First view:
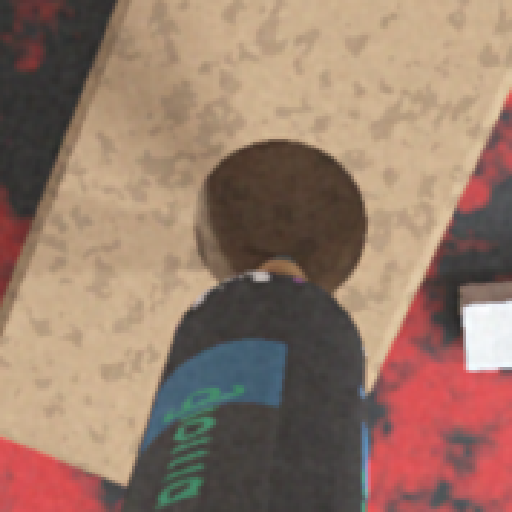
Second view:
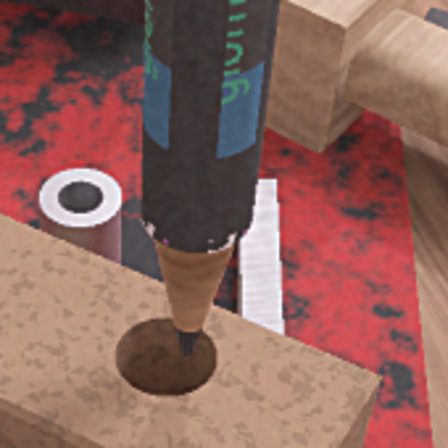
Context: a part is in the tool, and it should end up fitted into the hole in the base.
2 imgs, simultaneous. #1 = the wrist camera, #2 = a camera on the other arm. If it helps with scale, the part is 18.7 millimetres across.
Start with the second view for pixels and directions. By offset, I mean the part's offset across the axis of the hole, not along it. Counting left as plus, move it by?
3.8 mm
